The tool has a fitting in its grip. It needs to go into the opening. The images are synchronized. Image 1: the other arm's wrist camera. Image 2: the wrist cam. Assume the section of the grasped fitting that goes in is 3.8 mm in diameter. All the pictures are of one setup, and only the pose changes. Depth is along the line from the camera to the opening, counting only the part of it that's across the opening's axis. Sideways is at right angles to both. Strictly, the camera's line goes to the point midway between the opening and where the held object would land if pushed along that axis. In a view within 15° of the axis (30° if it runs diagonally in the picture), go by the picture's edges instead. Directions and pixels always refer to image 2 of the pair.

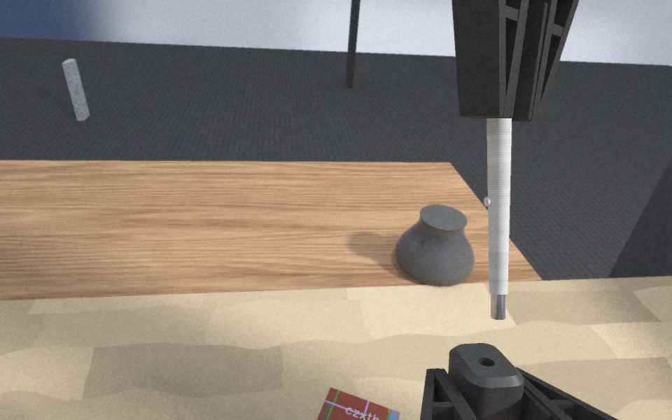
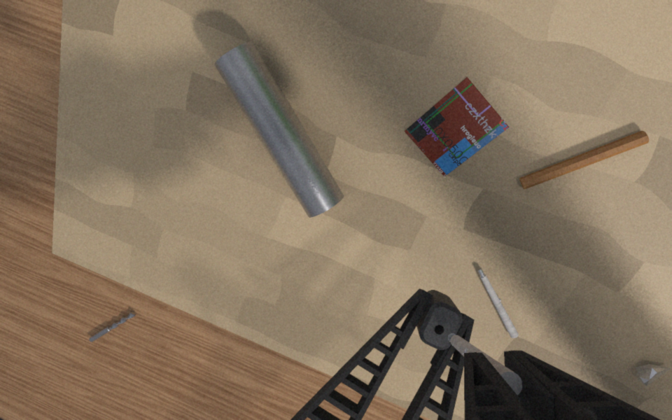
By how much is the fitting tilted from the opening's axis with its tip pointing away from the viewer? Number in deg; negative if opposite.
5

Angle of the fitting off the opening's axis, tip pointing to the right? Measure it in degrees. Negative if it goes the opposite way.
-7

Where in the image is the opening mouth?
[439, 329]

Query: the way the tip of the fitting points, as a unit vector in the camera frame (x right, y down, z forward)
[0.04, 0.11, 0.99]

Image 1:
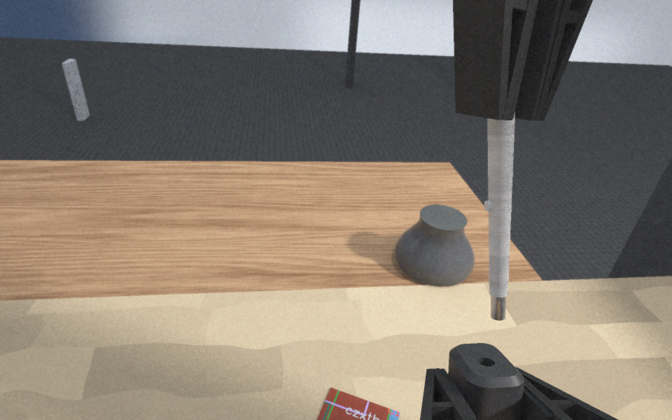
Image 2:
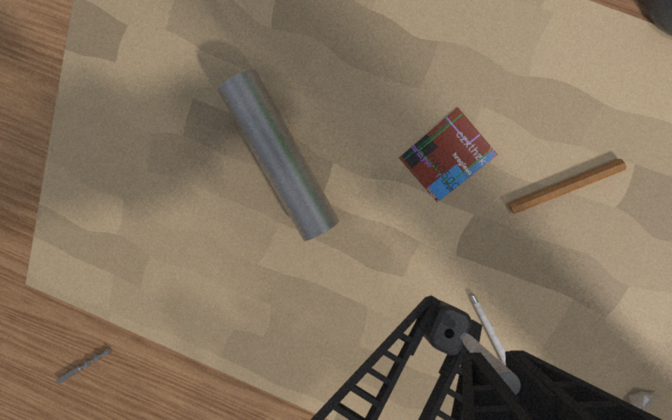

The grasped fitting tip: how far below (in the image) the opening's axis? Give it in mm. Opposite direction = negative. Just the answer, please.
-0.5

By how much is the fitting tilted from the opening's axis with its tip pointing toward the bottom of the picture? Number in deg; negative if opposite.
0

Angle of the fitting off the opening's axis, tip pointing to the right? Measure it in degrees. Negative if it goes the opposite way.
5

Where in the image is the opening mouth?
[449, 333]

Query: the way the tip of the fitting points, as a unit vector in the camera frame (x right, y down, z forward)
[0.13, 0.11, 0.99]

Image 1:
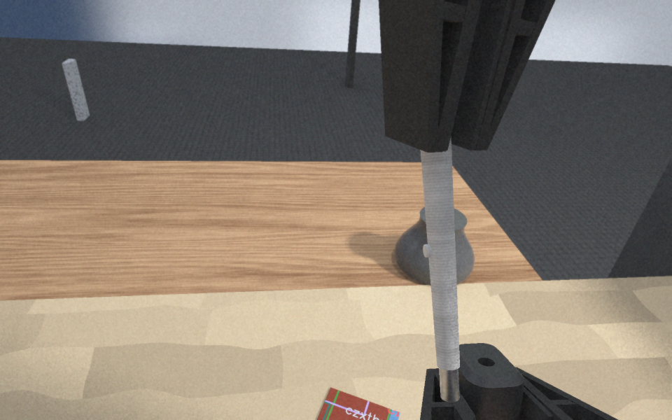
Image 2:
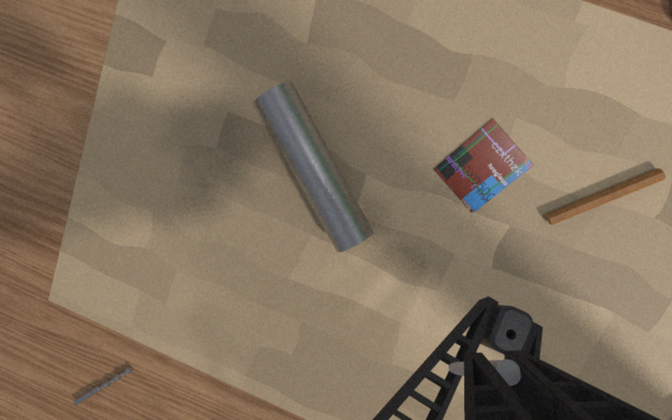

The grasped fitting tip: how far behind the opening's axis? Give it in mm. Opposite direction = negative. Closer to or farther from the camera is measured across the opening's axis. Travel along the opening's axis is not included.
-18.6

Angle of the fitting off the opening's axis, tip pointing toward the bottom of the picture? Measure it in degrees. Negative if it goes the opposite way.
8

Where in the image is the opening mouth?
[511, 334]

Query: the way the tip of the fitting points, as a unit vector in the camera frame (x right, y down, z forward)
[0.03, 0.33, 0.94]

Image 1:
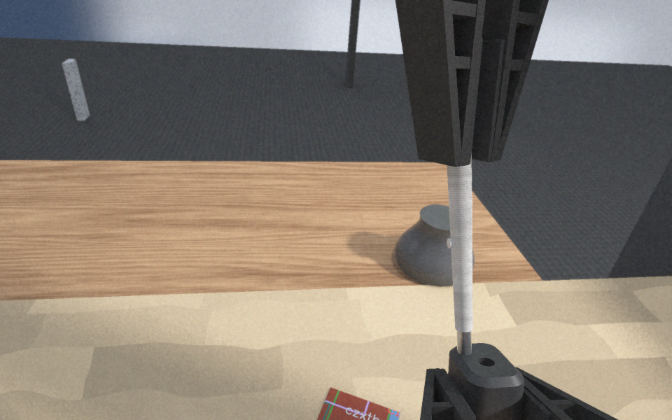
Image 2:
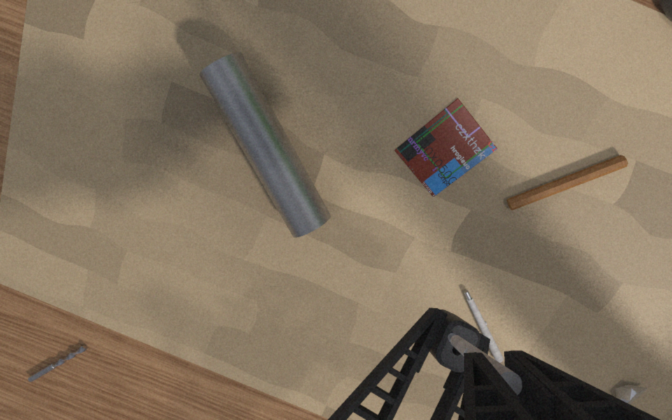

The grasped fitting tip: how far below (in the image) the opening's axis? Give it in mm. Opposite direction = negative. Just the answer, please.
-5.4

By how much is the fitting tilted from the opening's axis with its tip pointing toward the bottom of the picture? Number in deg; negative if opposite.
3

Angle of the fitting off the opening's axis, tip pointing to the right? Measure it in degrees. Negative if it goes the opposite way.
3

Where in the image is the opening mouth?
[457, 350]

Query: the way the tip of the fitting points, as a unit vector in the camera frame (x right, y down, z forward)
[0.04, 0.11, 0.99]
